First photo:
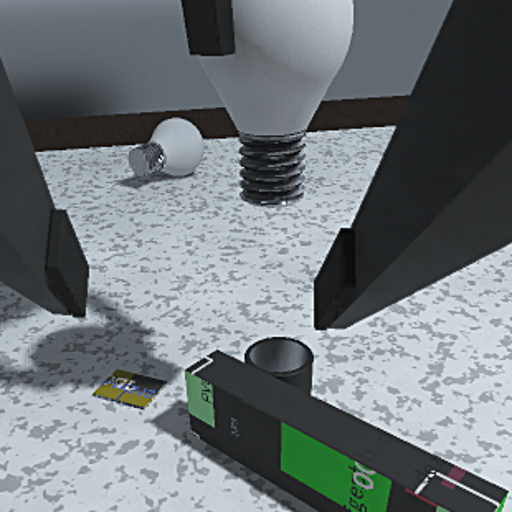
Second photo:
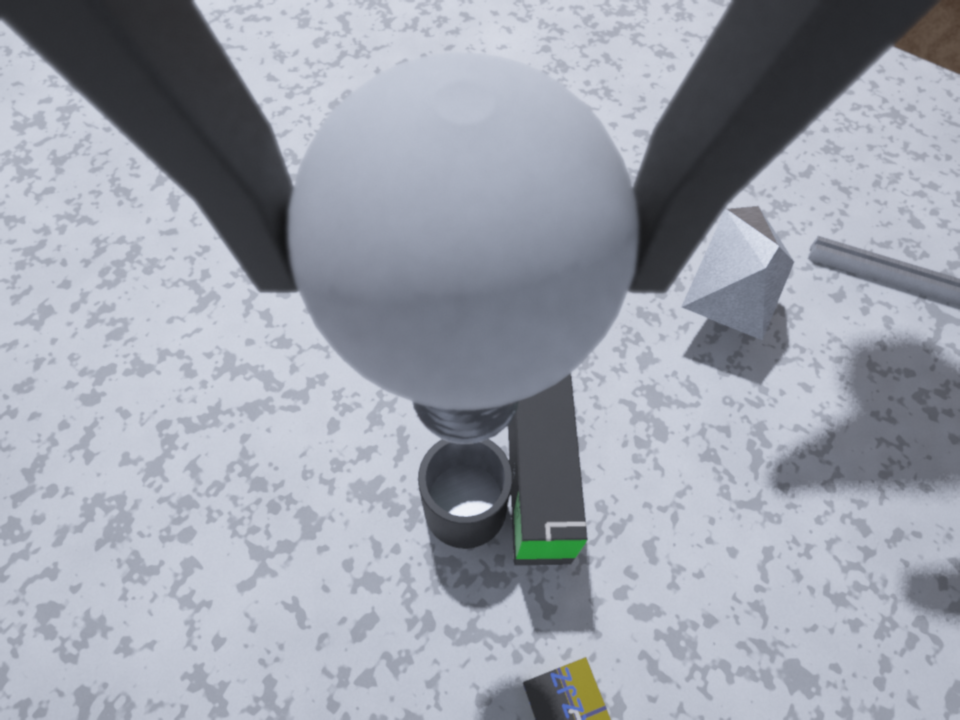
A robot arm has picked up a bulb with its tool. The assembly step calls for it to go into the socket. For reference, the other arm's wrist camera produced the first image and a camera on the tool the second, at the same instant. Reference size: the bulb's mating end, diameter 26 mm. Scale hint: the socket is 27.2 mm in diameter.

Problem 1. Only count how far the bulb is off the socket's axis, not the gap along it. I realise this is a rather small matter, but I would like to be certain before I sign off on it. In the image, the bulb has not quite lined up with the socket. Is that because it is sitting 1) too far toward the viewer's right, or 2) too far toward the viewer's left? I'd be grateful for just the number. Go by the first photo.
2
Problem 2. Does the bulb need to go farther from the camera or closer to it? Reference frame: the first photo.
Closer to the camera, by 3.0 mm.
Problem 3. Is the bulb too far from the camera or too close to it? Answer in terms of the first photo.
Too far from the camera, by 3.0 mm.
